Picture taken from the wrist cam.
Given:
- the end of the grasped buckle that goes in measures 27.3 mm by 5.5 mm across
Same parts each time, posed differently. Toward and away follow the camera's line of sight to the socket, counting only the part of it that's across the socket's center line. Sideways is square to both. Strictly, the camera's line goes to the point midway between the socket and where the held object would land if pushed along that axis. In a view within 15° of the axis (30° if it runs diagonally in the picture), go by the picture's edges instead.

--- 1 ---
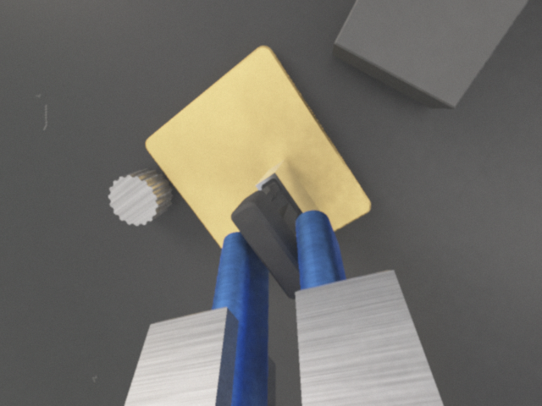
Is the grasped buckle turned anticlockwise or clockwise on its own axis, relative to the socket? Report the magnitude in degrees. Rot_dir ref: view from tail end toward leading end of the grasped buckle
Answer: 0.0°
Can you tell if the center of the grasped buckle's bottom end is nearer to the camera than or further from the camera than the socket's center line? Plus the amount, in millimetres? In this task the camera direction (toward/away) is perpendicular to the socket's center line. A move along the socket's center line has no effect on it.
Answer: 0 mm
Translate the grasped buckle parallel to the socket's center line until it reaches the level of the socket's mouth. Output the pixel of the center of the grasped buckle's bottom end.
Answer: (287, 211)

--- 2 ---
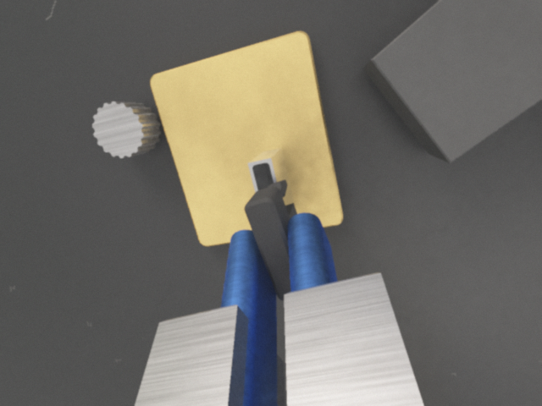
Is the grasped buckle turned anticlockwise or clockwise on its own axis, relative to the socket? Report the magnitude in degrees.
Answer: 6.1° anticlockwise
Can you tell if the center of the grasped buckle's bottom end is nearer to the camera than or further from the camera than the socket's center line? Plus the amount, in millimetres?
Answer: 0 mm
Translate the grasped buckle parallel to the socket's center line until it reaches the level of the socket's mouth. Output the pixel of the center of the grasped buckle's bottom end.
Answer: (289, 209)

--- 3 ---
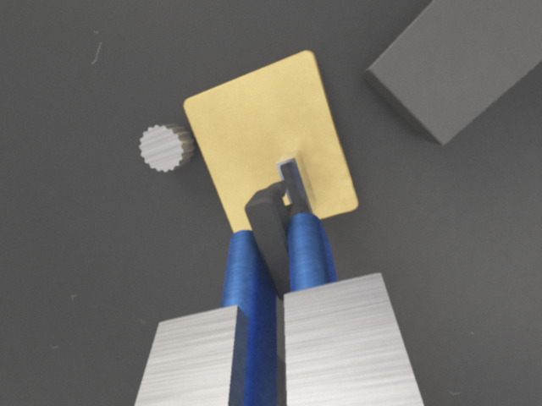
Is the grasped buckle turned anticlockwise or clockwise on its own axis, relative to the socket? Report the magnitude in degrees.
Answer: 0.0°
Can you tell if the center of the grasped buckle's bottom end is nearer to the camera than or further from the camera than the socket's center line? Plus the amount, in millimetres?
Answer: 0 mm
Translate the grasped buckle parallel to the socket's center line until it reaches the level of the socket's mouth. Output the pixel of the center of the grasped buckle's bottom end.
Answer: (295, 191)

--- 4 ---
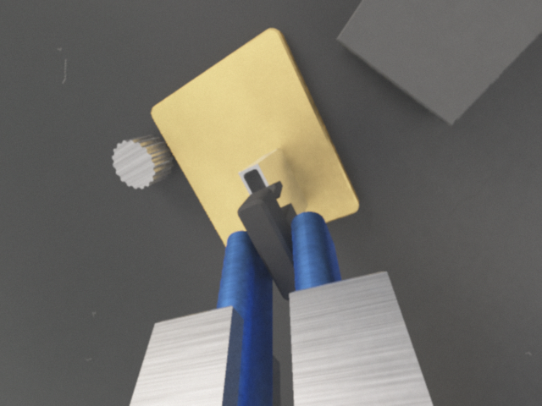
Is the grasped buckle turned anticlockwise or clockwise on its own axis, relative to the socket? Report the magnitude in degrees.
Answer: 0.1° anticlockwise
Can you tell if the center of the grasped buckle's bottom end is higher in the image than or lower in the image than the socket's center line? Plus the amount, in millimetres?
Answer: 2 mm lower
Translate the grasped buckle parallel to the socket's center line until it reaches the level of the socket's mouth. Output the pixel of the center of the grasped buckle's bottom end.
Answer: (288, 210)

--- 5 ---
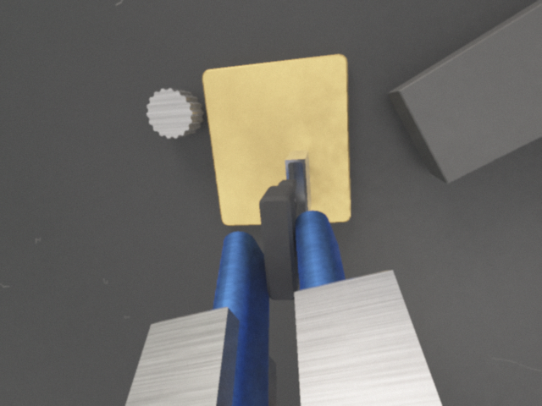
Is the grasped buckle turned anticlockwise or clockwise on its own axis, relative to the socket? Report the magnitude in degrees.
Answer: 0.0°
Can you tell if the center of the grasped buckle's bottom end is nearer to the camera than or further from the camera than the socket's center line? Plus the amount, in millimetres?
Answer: 0 mm
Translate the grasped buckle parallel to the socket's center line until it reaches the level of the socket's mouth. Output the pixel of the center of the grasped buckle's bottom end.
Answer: (297, 191)

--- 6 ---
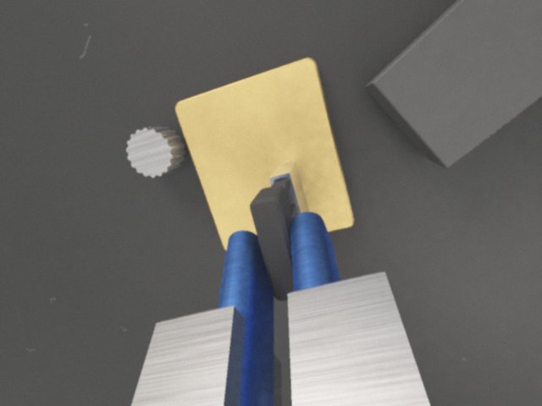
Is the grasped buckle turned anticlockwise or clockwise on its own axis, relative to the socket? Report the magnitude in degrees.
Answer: 2.4° clockwise
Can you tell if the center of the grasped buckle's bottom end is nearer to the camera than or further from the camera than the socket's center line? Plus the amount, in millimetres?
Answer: 6 mm nearer
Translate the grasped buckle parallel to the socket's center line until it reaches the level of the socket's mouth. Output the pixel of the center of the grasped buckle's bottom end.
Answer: (294, 197)

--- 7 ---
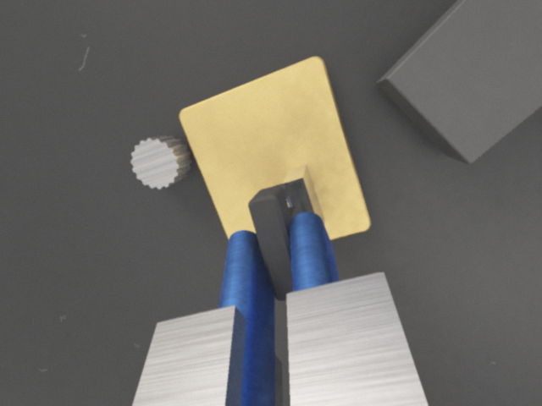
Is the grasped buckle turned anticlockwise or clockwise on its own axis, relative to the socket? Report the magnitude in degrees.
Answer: 3.7° clockwise
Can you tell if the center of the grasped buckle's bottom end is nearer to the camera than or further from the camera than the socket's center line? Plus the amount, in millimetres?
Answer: 3 mm nearer
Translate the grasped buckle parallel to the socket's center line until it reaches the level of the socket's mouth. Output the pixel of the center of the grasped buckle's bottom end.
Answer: (293, 204)

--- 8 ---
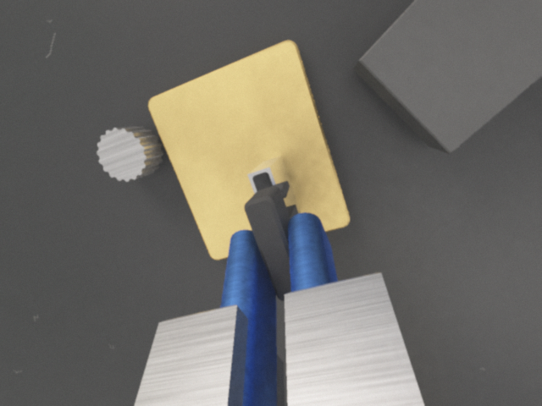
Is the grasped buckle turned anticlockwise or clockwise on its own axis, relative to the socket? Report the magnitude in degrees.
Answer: 0.0°
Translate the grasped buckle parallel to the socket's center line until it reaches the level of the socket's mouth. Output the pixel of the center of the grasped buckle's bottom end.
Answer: (291, 210)
